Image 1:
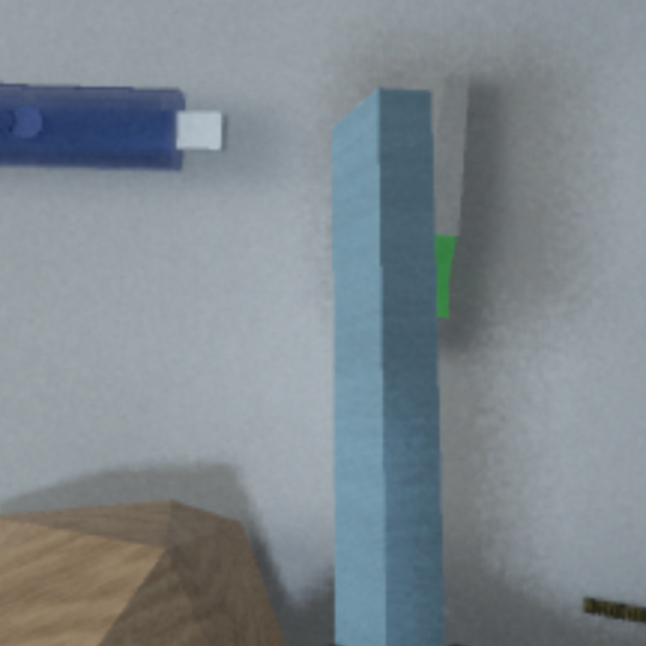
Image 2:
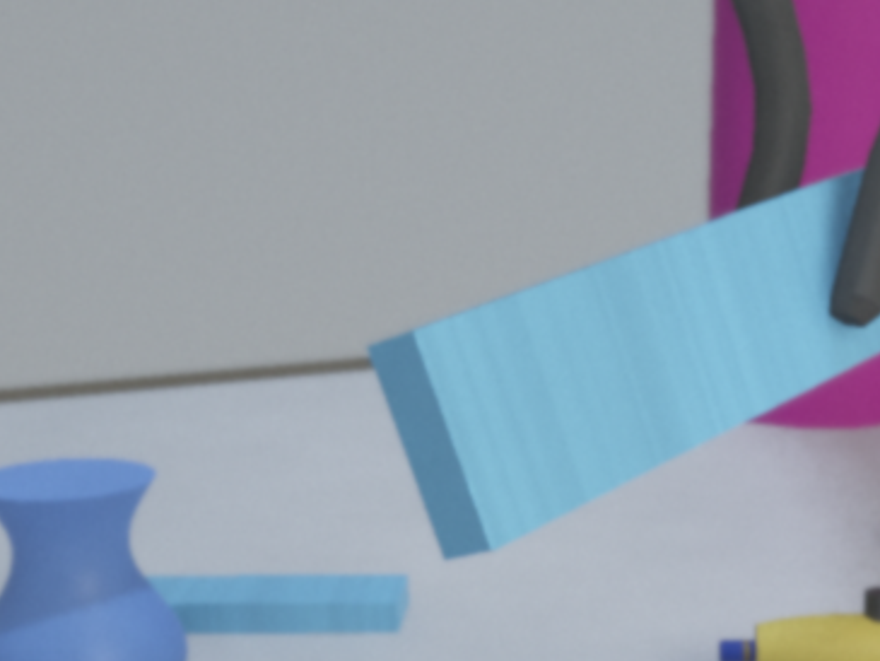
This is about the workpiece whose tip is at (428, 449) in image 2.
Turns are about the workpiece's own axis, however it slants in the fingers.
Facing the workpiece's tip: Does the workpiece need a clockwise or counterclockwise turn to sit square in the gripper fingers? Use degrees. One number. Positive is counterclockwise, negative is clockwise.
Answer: -18

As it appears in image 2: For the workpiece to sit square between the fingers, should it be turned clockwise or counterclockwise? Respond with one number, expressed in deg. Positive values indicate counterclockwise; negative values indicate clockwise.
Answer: -18

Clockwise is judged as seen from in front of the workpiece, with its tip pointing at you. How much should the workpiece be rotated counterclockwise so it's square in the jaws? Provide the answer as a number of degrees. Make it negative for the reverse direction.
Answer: -18
